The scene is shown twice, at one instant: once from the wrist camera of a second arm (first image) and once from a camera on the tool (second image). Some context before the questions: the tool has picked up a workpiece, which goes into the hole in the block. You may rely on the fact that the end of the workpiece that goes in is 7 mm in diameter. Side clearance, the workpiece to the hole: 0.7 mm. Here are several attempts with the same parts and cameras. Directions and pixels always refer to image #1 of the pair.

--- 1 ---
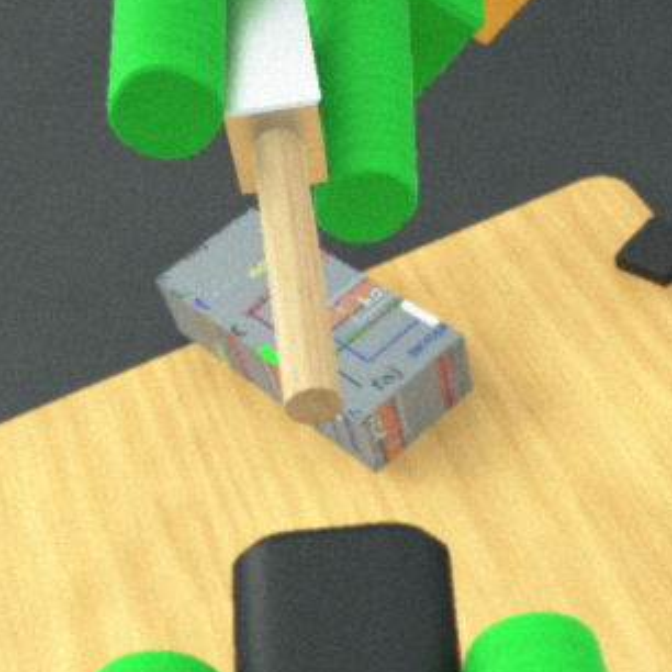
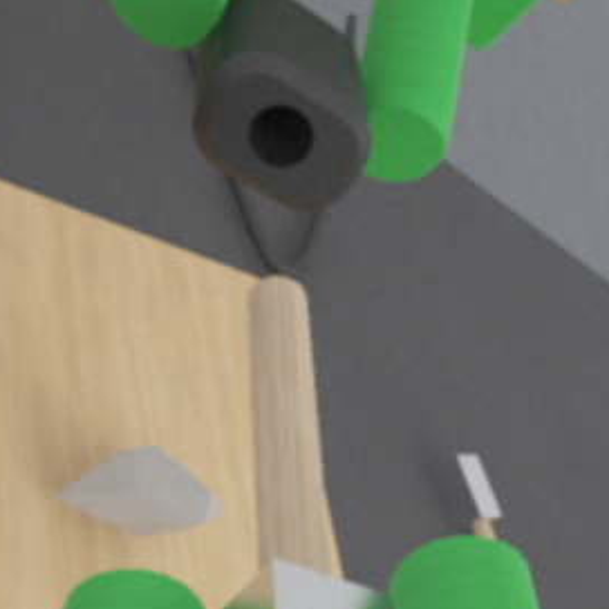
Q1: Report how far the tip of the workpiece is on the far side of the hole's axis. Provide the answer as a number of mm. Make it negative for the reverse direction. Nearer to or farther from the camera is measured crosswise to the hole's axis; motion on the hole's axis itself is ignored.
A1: 8
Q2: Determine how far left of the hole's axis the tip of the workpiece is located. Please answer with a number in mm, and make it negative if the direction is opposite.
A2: 3

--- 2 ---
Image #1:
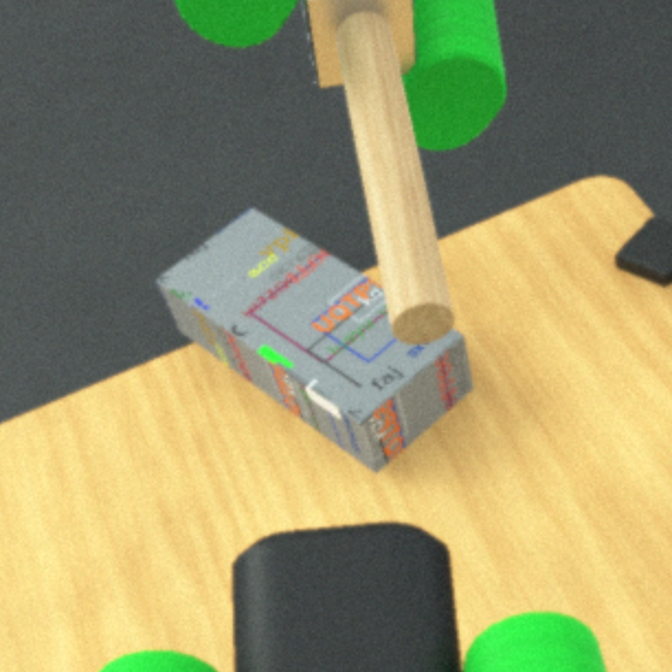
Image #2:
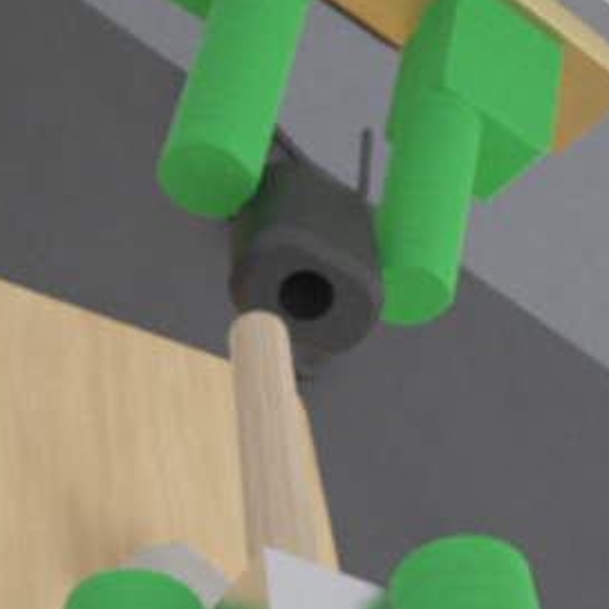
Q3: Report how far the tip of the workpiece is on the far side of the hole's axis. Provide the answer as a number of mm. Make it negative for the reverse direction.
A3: -4
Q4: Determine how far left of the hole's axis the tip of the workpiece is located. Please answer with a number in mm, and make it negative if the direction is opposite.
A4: -10
